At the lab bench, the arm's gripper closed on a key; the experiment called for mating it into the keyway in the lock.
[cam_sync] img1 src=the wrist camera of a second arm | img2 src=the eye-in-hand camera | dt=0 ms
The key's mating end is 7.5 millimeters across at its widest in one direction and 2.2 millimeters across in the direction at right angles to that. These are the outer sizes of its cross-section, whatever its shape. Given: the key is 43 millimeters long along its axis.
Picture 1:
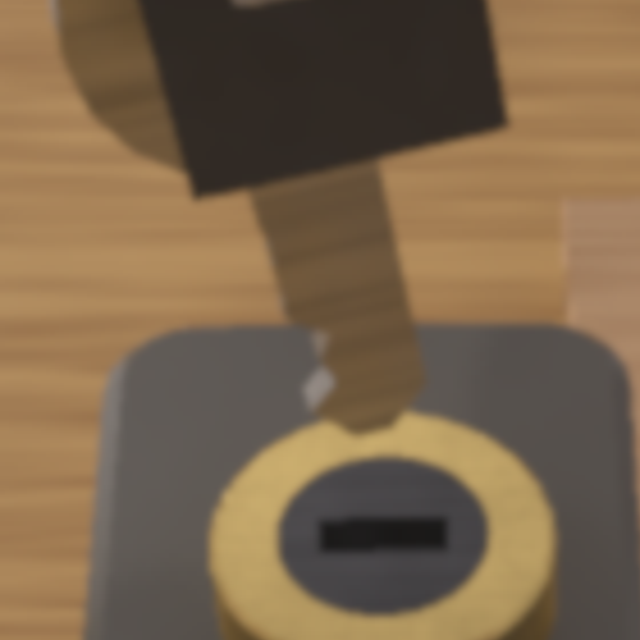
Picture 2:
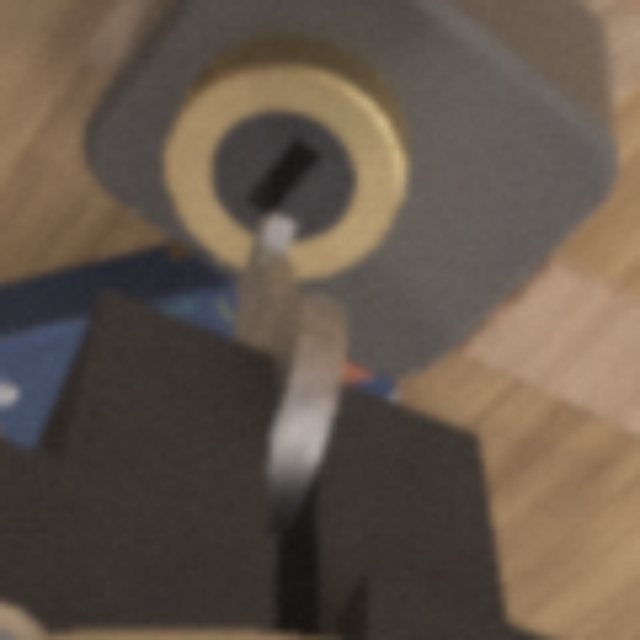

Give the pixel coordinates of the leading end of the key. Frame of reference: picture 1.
x=370, y=421
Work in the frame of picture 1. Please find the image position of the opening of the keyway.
x=383, y=534
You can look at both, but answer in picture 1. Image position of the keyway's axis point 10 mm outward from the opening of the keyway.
x=375, y=429
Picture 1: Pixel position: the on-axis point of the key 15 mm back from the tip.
x=326, y=236
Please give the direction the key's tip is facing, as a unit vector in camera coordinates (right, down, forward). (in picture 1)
[0.01, 0.67, 0.75]
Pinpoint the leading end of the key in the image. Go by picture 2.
x=268, y=235
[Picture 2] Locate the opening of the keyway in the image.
x=282, y=178
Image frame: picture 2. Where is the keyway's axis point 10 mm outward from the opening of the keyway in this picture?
x=266, y=233
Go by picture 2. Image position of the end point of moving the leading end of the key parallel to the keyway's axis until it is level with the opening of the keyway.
x=285, y=177
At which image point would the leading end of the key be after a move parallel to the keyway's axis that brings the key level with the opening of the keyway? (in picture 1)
x=379, y=533
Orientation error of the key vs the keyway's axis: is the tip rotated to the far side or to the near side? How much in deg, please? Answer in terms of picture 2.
Far side, 5 degrees
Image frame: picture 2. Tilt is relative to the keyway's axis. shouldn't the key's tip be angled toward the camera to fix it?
yes
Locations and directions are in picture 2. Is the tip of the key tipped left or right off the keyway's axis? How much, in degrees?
Left, 6 degrees
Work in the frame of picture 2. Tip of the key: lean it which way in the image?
Right
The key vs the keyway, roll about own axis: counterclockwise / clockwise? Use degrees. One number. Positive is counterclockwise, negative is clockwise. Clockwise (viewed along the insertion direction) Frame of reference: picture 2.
13
